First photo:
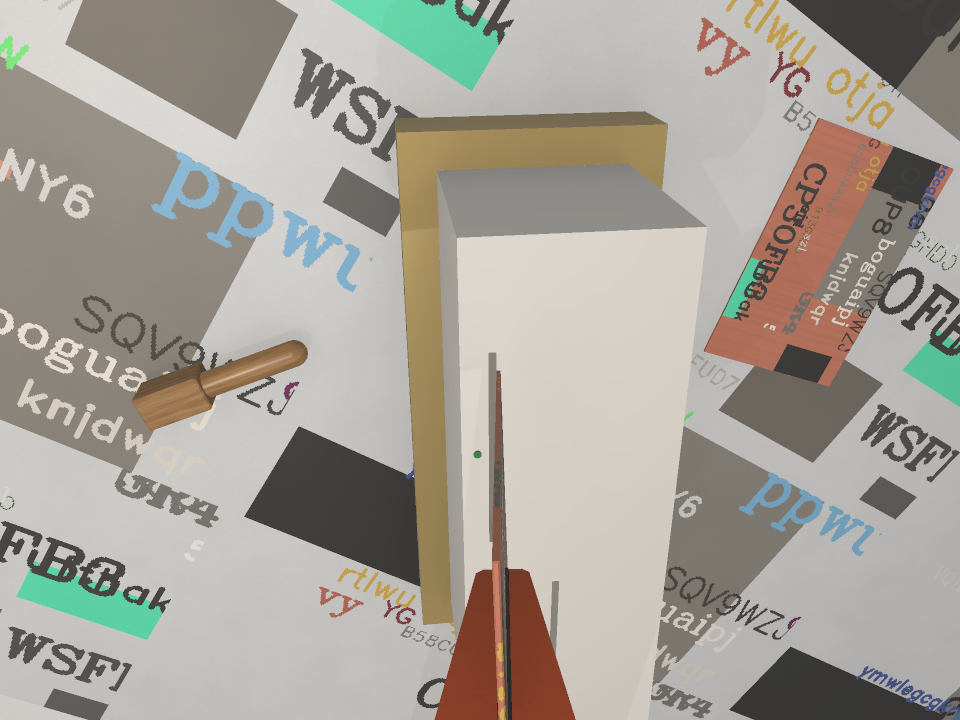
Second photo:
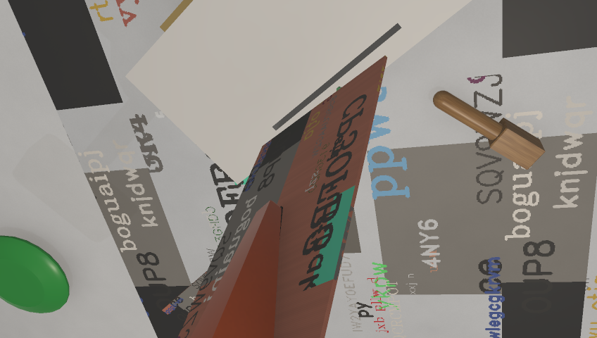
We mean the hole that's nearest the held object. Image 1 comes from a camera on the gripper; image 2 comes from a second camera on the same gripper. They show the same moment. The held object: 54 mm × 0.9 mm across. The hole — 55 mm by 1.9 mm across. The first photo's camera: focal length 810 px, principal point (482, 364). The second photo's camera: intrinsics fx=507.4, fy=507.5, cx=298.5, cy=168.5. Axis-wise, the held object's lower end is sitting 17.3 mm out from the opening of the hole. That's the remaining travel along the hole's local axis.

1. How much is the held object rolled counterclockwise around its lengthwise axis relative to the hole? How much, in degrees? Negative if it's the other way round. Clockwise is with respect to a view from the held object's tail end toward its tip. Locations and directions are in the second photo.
1

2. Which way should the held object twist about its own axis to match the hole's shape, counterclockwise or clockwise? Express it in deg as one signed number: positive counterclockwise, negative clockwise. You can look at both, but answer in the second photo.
-1

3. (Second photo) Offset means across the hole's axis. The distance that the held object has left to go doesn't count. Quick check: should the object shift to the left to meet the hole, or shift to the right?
It should shift to the right.

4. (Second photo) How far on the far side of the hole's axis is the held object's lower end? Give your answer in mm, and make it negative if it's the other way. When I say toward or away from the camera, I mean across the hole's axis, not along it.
2

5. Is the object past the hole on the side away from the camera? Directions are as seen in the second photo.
Yes

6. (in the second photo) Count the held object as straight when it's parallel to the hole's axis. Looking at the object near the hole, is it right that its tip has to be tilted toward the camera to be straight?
No
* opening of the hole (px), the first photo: (492, 452)
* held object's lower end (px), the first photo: (502, 485)
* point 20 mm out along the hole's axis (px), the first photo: (504, 501)
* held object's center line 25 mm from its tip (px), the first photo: (502, 535)
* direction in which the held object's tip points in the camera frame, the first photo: [0.02, -0.25, 0.97]
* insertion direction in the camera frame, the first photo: [-0.12, -0.44, 0.89]
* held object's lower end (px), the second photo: (317, 106)
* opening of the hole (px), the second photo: (331, 81)
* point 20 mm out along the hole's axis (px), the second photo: (322, 105)
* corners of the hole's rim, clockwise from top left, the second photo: (272, 126), (396, 23), (400, 28), (276, 130)
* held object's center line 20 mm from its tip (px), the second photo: (302, 150)
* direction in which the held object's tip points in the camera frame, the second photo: [0.24, -0.69, 0.69]
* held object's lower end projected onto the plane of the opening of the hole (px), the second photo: (326, 85)
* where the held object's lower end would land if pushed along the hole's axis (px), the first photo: (492, 444)
